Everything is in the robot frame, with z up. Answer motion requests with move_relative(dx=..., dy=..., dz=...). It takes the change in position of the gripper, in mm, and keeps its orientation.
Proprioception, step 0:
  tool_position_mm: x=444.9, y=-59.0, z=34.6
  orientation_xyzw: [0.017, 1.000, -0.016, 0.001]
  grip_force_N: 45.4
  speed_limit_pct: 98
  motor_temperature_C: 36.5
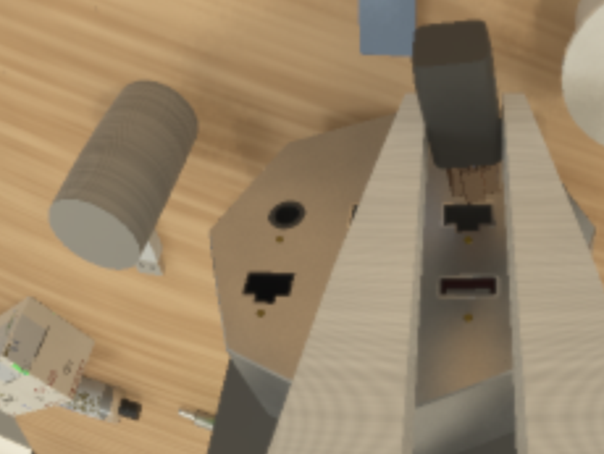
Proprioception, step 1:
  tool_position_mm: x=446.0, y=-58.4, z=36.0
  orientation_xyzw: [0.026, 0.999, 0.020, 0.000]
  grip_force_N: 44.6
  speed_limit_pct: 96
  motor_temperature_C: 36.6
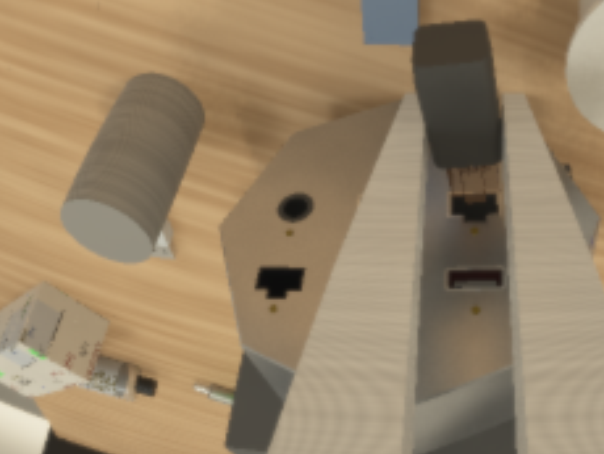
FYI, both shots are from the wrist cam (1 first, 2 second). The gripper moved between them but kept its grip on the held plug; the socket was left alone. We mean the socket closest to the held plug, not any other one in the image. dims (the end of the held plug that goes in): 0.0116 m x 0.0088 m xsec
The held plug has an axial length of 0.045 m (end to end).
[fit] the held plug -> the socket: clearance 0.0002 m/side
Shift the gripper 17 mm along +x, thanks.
move_relative(dx=17.0, dy=0.0, dz=0.0)
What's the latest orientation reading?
[0.026, 0.999, 0.020, 0.000]
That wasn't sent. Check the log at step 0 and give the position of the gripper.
x=444.9, y=-59.0, z=34.6
